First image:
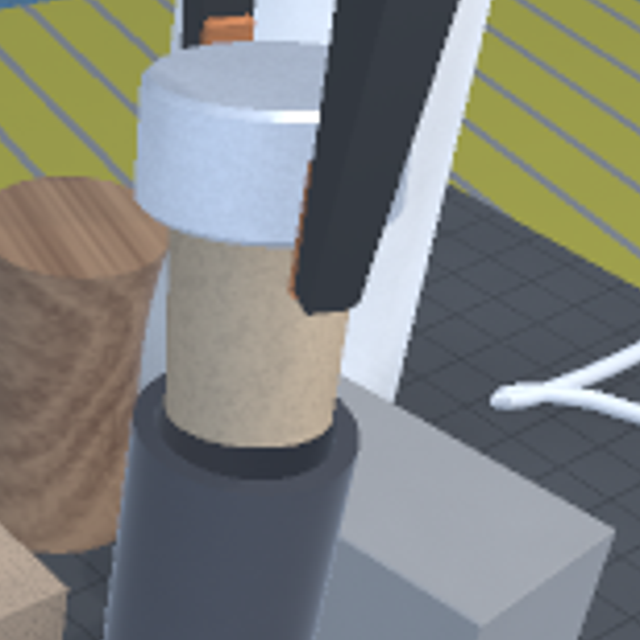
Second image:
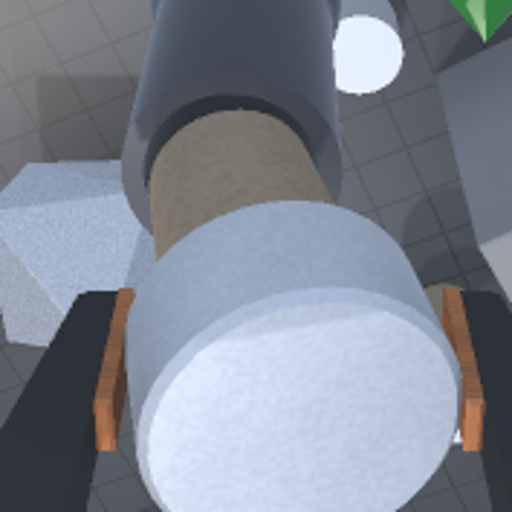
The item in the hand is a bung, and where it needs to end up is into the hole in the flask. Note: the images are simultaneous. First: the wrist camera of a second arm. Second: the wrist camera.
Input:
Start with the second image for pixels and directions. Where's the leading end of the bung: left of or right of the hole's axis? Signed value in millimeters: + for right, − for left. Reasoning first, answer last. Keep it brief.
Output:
Tip at (231, 182), hole at (231, 173)
Gap along the axis ≈ 2.3 mm
Pushed straight in, it lands at (231, 173)
Its miss has a component of 0.0 px right
Scale that way ≈ 7.49 px/mm
Offset = 0.0 / 7.49 = 0.0 mm
=> 0.0
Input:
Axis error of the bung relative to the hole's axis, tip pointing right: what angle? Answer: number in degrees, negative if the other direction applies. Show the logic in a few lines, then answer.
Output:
Tip at (231, 182)
30 mm back along its center line: (274, 327)
If it were straight, that would be at (218, 328)
The difference has a component of 55.8 px right
At about 9.17 px/mm, that's 55.8 / 9.17 = 6.1 mm
Its rear end leans asin(6.1 / 30) = 12° that way, so its tip points left
=> -12
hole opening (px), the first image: (245, 424)
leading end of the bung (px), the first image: (247, 411)
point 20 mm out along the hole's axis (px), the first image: (267, 302)
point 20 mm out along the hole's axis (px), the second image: (224, 261)
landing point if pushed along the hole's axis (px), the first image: (245, 424)
